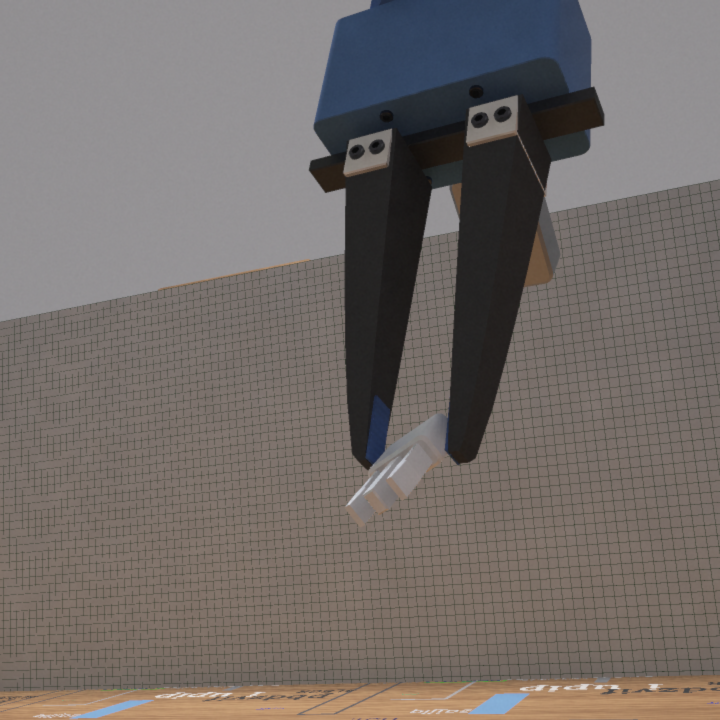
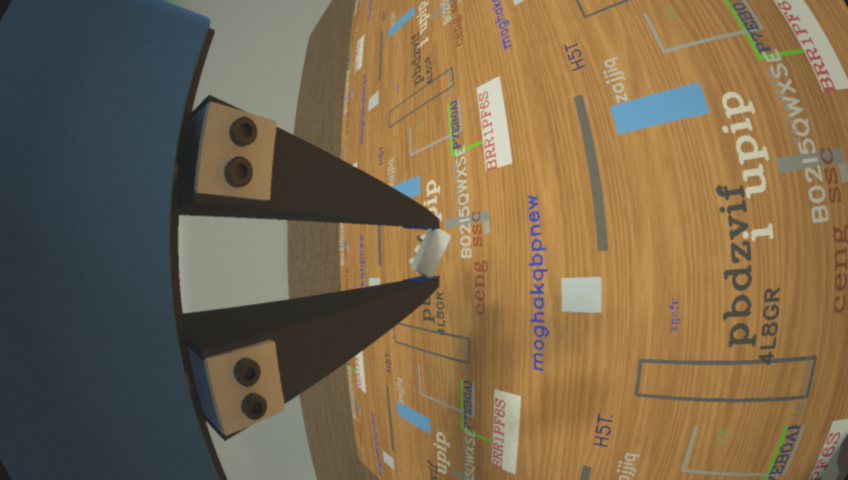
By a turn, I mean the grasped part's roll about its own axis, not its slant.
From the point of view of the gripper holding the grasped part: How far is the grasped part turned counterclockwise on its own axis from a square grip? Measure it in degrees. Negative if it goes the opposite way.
-26

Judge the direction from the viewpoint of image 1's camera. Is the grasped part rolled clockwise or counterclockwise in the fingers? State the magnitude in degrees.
counterclockwise, 26°

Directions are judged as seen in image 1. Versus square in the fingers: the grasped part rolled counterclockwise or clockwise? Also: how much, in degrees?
counterclockwise, 26°
